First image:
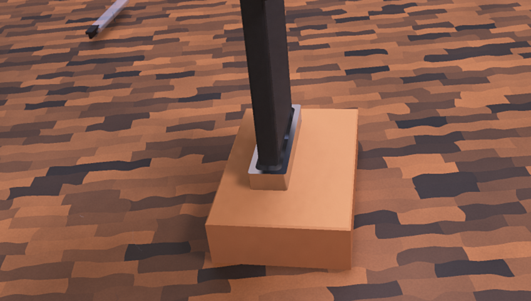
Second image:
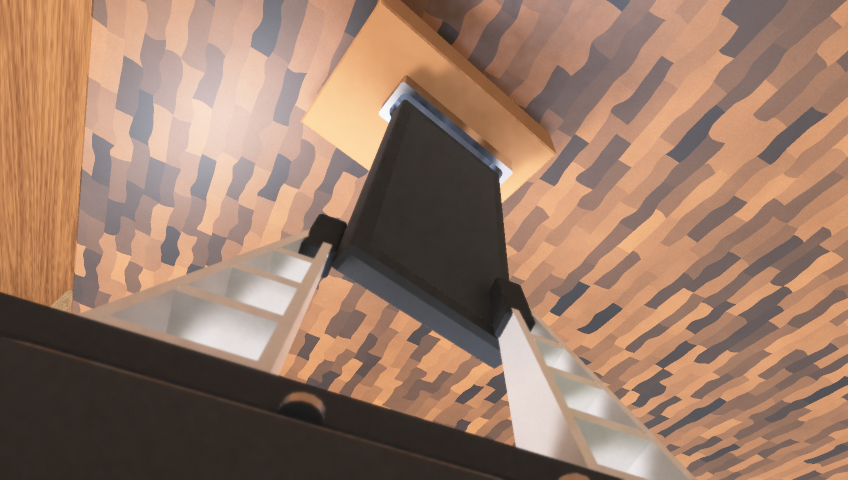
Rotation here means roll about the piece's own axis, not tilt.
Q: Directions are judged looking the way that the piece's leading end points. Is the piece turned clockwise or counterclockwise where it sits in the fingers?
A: Clockwise
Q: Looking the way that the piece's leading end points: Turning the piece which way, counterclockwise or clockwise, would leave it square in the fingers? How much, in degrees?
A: Counterclockwise, 18°
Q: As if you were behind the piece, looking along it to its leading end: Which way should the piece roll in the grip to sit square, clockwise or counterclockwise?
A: Counterclockwise
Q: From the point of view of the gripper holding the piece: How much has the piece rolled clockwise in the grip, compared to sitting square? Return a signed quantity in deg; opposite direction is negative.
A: 18
